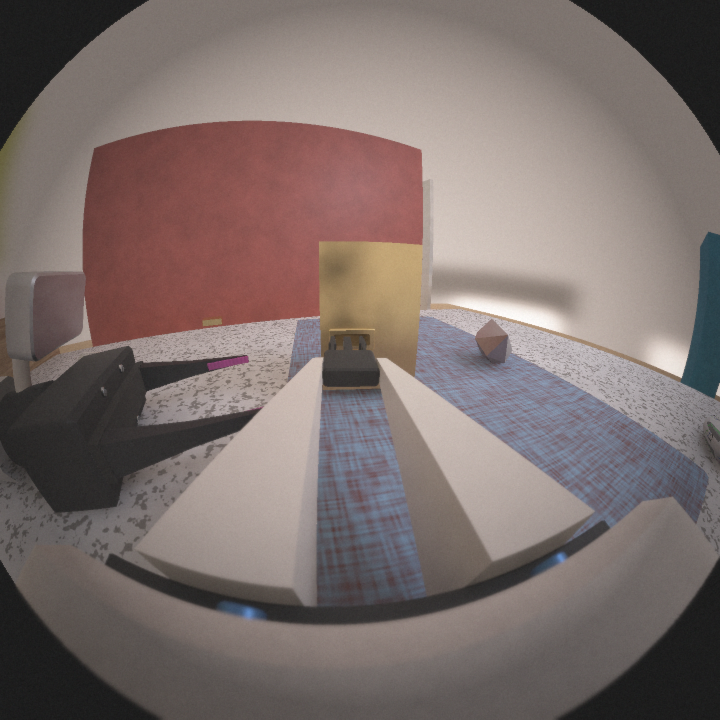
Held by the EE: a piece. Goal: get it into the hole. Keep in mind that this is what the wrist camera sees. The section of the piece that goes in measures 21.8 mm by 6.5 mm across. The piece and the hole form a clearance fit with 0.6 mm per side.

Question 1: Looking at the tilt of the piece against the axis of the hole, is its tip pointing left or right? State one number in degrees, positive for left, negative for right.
-1

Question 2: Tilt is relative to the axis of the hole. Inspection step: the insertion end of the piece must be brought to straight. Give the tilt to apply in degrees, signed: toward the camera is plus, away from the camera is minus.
-3°

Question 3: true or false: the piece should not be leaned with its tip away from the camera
false
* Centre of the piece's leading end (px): (346, 341)
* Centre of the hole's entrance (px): (352, 340)
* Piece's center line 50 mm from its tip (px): (351, 378)
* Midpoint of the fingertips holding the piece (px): (349, 361)
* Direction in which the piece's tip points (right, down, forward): [-0.08, -0.38, 0.92]
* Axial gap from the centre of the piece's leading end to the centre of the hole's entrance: 2.5 mm
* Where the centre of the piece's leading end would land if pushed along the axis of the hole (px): (346, 339)
